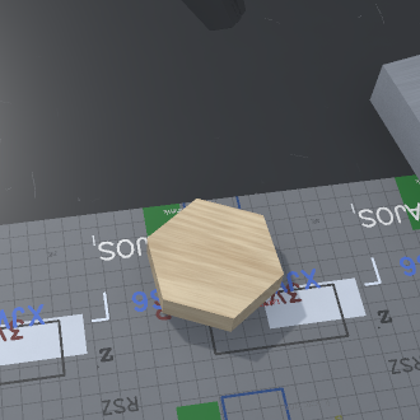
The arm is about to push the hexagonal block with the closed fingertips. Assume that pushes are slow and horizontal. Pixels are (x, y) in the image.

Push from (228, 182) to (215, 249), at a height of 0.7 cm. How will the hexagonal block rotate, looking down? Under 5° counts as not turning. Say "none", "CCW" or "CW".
none
